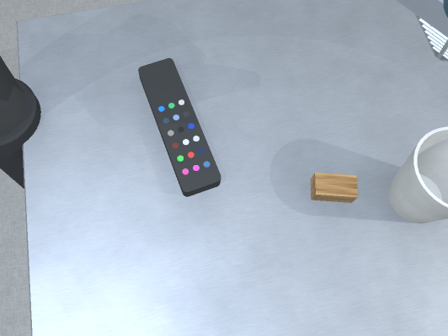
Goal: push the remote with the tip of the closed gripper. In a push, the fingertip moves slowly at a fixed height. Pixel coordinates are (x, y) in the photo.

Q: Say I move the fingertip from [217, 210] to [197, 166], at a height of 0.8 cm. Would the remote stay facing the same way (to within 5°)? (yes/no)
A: yes
